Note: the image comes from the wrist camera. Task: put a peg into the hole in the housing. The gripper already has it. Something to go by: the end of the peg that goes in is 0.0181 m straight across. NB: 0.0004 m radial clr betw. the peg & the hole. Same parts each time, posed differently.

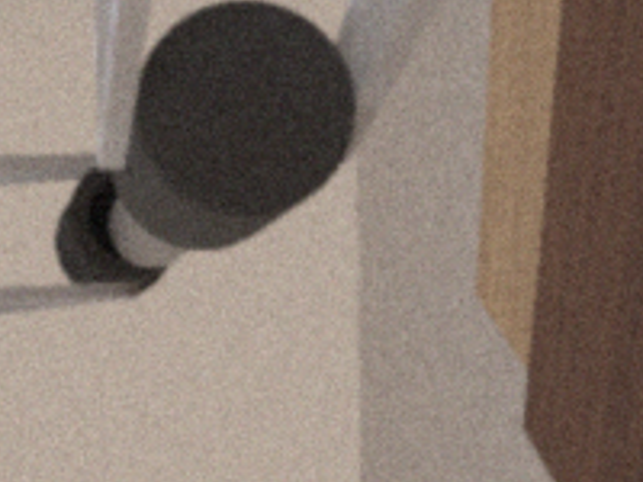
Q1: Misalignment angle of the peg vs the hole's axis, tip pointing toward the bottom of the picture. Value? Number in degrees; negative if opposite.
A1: 0

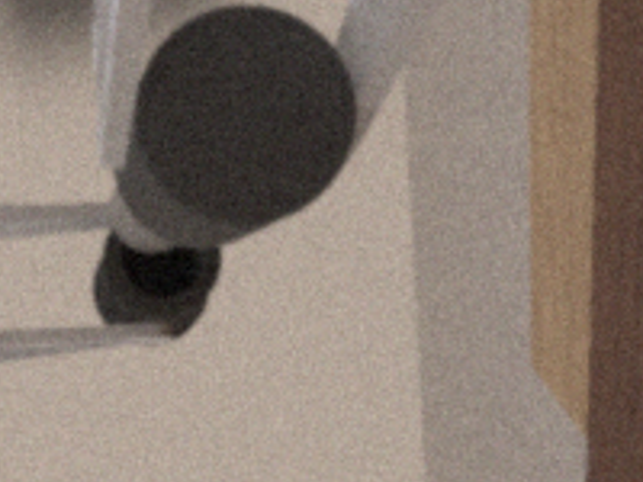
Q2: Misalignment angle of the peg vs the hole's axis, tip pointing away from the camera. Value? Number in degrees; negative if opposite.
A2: 7

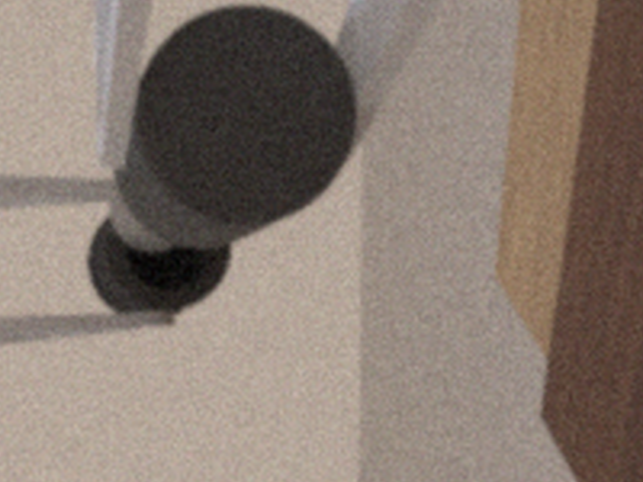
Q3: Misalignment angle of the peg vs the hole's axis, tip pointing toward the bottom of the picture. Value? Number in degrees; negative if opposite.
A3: 0

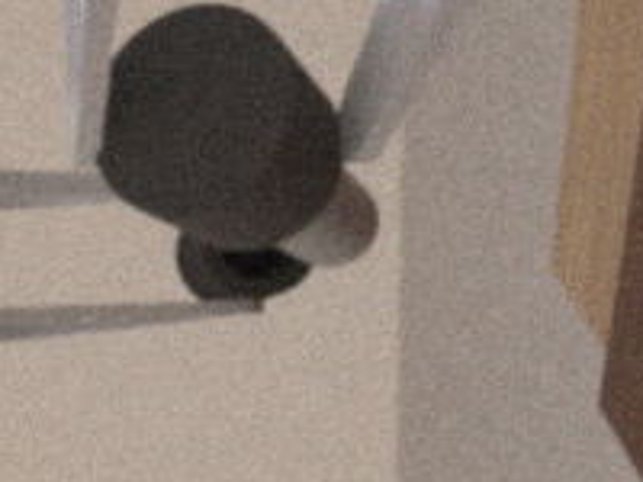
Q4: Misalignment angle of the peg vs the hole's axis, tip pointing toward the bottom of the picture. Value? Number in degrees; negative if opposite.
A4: 4

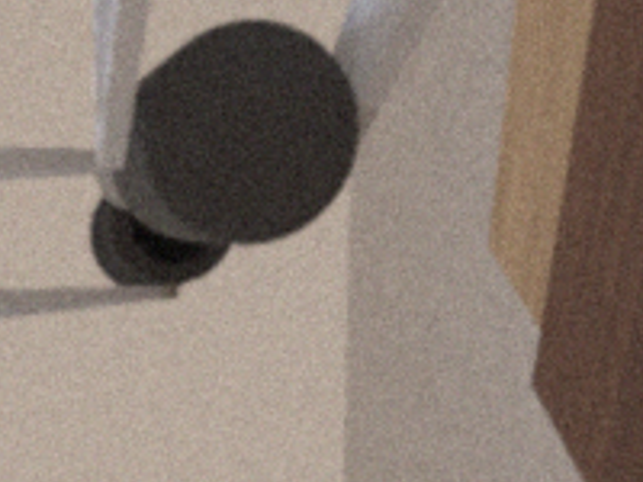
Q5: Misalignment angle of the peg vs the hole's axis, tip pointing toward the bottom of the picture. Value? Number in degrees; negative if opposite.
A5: -6

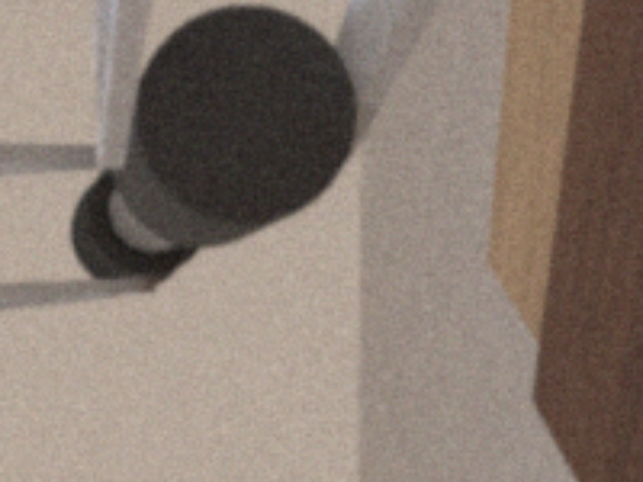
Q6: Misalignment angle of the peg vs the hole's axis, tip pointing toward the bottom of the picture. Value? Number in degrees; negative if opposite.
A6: 0
